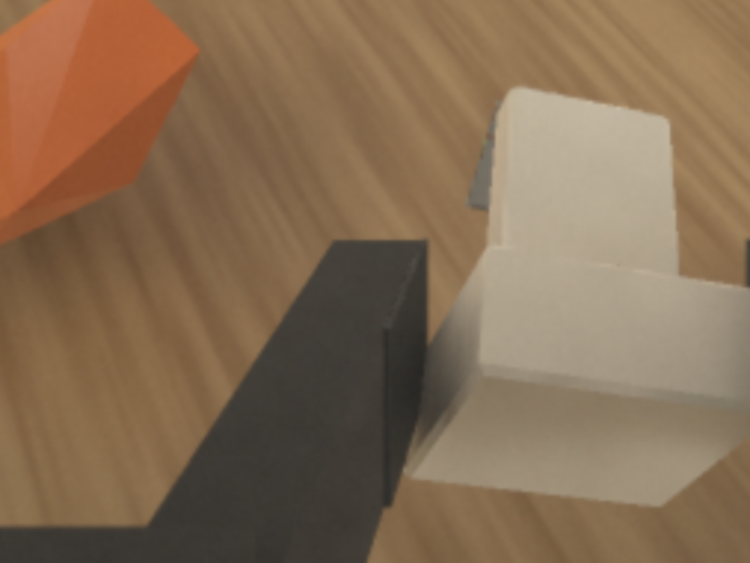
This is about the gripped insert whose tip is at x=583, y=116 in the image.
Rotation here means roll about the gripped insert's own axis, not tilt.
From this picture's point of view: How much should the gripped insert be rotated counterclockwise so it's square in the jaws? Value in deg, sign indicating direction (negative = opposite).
20
